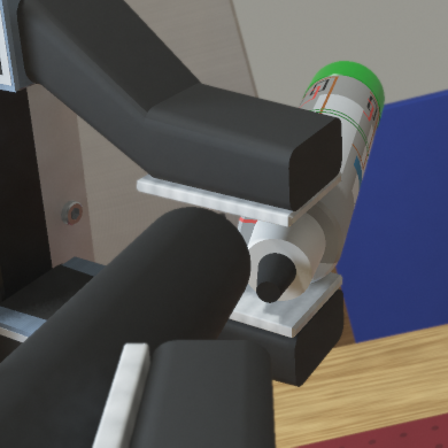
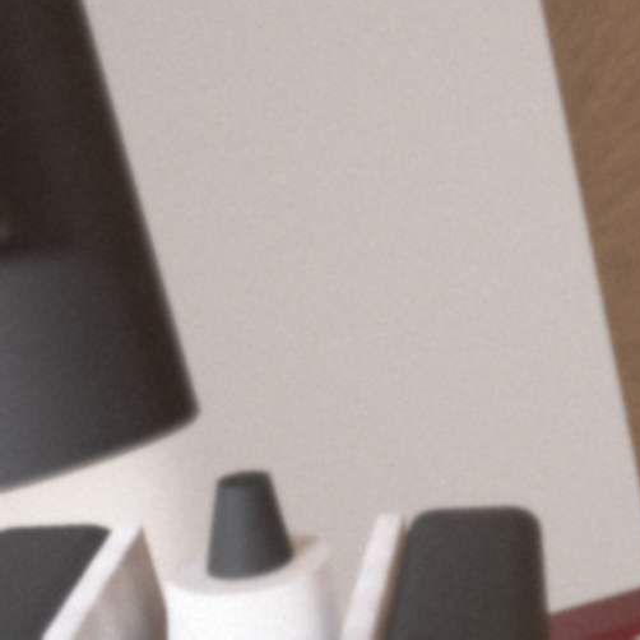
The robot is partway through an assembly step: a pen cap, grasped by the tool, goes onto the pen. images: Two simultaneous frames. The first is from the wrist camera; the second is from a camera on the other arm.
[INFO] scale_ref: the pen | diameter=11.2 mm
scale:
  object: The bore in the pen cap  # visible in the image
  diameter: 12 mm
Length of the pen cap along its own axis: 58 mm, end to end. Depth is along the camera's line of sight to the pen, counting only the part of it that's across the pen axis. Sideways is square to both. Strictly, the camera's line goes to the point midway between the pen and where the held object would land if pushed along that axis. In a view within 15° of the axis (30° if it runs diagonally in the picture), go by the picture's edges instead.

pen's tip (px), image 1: [268, 292]
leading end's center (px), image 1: [195, 261]
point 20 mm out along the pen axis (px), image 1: [230, 387]
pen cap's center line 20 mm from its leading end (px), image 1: [145, 323]
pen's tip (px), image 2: [243, 478]
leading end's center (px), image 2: [63, 456]
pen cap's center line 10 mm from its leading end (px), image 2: [12, 286]
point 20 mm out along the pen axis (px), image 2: [216, 173]
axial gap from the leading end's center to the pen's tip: 5 mm
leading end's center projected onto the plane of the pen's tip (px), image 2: [72, 534]
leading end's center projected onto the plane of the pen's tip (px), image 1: [205, 244]
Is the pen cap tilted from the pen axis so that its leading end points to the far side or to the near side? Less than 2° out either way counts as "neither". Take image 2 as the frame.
near side
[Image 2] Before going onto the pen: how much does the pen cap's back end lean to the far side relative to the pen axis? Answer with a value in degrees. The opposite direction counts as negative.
7
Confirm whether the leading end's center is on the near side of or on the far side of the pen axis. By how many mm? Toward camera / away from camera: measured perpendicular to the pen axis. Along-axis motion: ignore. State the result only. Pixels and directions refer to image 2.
5 mm to the near side
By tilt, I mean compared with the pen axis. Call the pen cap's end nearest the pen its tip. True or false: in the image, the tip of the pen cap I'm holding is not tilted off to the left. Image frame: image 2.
True
